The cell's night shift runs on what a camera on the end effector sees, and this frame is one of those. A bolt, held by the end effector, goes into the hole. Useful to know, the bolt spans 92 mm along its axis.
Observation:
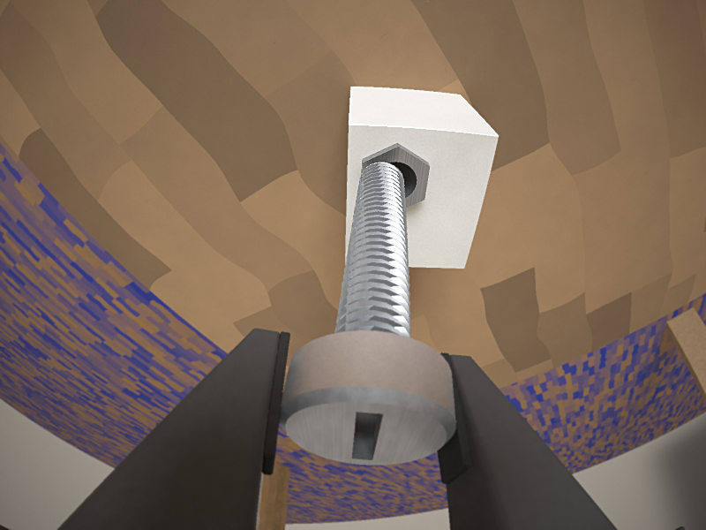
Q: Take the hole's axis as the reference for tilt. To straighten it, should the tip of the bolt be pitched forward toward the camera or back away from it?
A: The tip should be pitched forward toward the camera.
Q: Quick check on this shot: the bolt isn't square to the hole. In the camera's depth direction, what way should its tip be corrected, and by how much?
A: Toward the camera, 2°
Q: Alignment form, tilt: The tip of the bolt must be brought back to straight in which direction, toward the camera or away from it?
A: The tip must be brought back 2° toward the camera.
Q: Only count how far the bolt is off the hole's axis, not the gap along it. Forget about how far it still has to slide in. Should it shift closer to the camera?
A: No
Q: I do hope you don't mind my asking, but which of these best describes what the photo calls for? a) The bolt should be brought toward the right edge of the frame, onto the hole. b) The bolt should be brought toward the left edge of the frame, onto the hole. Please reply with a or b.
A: a
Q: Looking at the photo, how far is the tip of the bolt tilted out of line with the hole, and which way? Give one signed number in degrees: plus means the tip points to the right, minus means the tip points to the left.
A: 4°
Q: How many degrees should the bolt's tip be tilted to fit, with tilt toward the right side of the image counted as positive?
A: -4°
